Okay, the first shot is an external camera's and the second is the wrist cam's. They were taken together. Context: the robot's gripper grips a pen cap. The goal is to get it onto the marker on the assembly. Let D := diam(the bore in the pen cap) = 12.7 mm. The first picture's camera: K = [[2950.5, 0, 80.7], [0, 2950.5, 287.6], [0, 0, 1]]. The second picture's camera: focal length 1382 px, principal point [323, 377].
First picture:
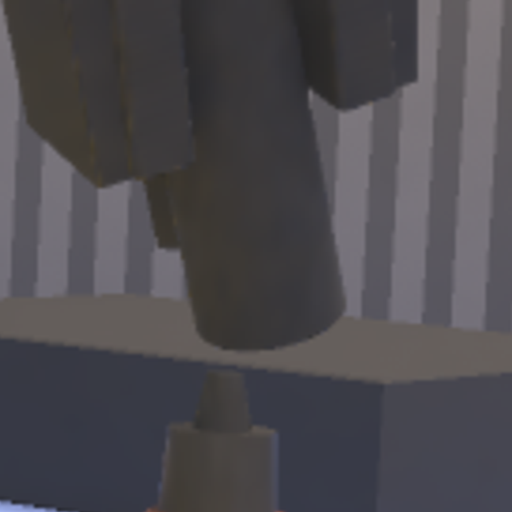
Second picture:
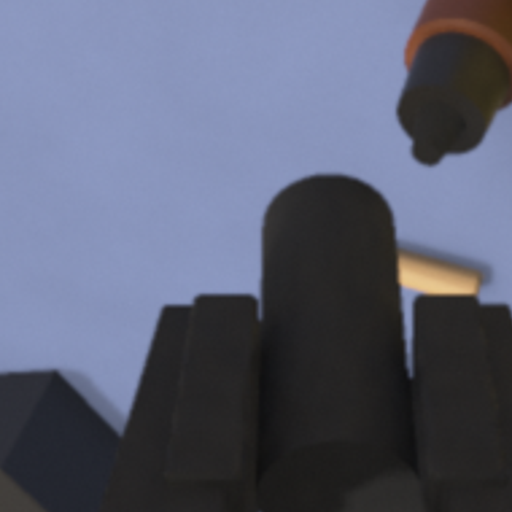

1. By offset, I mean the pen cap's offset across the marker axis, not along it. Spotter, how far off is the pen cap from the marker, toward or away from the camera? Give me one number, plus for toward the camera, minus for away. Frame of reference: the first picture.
-14.2 mm
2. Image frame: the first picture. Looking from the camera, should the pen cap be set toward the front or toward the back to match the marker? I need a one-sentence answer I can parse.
It should be set toward the front.
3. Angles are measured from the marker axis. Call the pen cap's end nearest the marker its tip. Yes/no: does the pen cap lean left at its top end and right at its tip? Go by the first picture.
yes
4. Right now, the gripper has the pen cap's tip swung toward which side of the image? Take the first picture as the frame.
Right
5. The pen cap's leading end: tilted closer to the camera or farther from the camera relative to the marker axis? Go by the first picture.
farther
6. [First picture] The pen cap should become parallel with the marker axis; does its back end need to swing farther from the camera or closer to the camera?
farther
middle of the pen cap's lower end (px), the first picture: [271, 317]
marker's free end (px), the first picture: [225, 372]
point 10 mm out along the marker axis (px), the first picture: [230, 269]
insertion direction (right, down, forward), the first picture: [-0.05, 1.00, 0.07]
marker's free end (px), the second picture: [426, 155]
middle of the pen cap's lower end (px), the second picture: [328, 227]
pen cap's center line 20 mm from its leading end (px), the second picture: [332, 340]
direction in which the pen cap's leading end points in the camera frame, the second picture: [-0.02, -0.68, 0.73]
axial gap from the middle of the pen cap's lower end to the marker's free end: 4.5 mm
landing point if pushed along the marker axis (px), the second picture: [341, 199]
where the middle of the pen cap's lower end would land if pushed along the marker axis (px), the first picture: [269, 361]
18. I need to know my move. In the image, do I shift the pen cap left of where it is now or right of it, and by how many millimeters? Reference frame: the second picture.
Right of it, 6.7 mm
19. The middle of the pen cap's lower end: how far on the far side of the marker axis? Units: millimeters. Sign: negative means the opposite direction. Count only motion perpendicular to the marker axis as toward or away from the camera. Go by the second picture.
13.2
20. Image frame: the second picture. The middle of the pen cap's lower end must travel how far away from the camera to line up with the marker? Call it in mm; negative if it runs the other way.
-13.2
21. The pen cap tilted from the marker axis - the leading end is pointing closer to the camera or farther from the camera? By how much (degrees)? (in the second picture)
19° farther
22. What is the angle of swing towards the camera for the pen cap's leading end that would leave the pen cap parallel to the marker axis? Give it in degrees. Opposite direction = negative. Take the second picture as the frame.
19
